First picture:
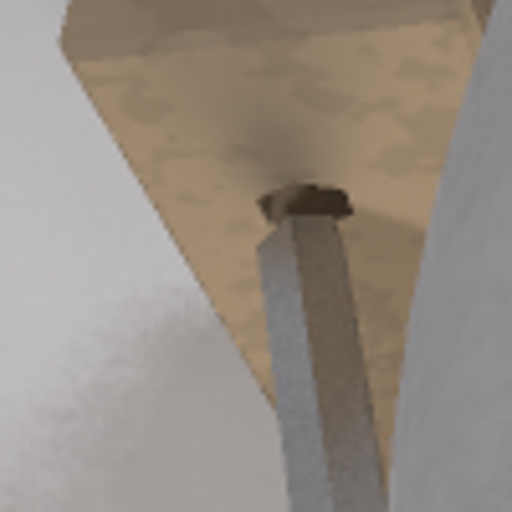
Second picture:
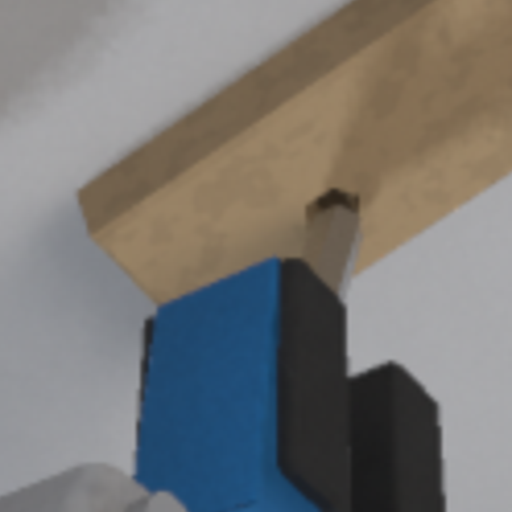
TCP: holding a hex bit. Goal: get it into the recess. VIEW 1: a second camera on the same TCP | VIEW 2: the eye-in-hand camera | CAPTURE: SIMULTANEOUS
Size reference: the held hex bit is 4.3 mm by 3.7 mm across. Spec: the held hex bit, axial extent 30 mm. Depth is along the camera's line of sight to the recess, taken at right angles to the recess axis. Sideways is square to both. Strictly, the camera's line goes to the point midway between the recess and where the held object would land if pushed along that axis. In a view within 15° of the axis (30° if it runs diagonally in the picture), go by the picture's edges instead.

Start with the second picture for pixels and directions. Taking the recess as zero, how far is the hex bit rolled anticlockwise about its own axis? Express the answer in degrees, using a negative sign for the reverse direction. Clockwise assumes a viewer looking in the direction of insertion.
2
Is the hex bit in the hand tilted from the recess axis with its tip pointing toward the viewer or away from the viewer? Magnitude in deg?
15° away
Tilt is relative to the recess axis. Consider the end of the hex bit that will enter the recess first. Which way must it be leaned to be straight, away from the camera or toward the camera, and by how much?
Toward the camera, 15°
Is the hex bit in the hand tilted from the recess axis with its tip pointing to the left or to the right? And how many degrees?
21° right
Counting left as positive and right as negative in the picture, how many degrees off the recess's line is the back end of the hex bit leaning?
21°
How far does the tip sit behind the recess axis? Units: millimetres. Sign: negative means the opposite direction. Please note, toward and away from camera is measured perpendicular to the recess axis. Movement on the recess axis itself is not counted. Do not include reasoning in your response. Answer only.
0
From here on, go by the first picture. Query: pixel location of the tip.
[300, 242]
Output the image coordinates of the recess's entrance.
[305, 206]
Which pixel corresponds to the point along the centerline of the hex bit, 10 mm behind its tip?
[323, 397]
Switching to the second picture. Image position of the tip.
[339, 226]
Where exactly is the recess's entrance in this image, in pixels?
[332, 212]
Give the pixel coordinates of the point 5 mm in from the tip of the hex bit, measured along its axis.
[328, 258]
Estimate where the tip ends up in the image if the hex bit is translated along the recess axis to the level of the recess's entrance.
[332, 212]
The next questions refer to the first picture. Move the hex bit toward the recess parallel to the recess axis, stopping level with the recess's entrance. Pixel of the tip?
[305, 206]
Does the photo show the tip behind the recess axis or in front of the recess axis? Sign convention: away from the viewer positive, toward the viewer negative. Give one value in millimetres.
0
